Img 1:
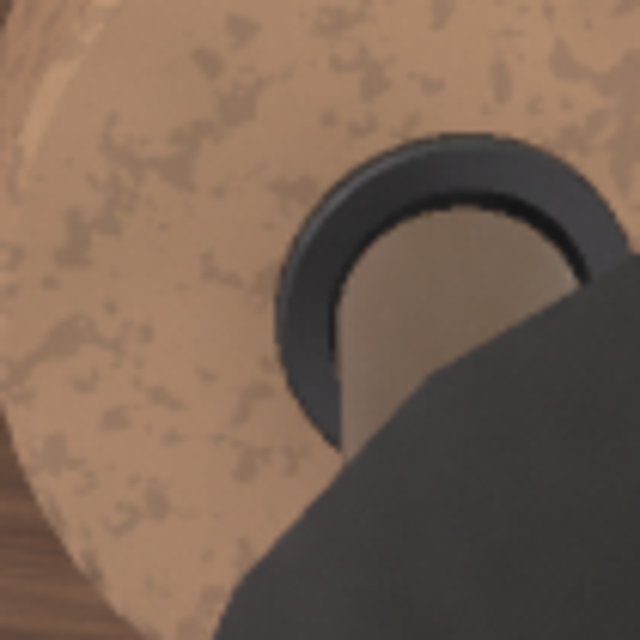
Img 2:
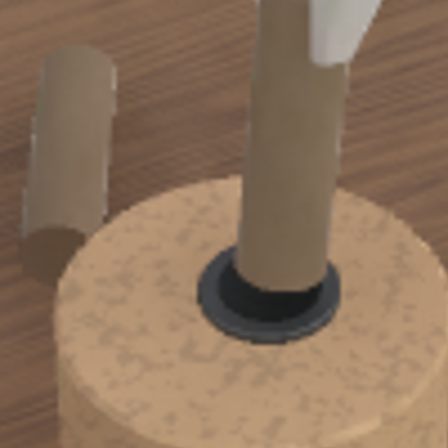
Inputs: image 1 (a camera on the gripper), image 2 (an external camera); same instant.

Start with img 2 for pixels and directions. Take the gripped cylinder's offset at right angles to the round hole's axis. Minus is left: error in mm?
2.0 mm

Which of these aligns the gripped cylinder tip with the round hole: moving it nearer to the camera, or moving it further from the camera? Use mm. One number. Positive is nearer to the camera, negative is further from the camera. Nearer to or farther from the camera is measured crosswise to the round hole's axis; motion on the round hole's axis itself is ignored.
-0.4

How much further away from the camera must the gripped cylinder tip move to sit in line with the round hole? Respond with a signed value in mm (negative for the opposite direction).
0.4

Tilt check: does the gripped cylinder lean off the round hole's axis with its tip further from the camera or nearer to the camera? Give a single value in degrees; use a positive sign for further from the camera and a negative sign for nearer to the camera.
-7.9

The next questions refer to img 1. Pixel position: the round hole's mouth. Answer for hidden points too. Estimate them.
(462, 320)

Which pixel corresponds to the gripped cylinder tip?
(460, 323)

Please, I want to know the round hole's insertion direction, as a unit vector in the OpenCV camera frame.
[-0.15, -0.35, 0.93]

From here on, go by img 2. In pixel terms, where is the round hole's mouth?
(269, 285)

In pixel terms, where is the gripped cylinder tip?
(280, 265)

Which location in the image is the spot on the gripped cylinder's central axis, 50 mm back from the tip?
(305, 16)

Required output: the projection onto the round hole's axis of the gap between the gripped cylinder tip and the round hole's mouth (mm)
5.2 mm

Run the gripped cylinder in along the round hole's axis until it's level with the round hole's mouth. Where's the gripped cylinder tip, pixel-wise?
(280, 286)

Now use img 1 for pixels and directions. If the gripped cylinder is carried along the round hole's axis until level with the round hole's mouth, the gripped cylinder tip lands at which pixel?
(444, 299)
